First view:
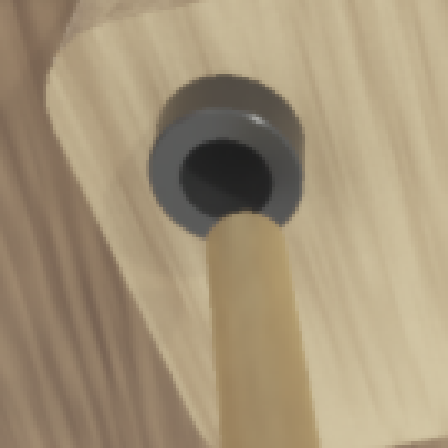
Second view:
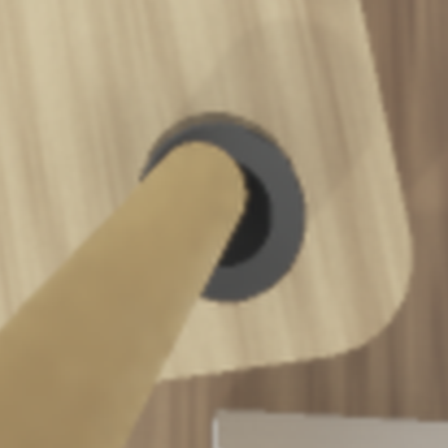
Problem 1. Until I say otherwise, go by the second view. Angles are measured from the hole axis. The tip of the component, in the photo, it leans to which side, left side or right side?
right

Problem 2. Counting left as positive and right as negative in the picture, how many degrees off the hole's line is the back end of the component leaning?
7°

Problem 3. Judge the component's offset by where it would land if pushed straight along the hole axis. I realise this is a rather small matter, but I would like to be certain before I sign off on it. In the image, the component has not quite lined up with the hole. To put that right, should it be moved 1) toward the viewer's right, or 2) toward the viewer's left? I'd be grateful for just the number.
1

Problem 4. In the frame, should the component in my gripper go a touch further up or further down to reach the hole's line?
down
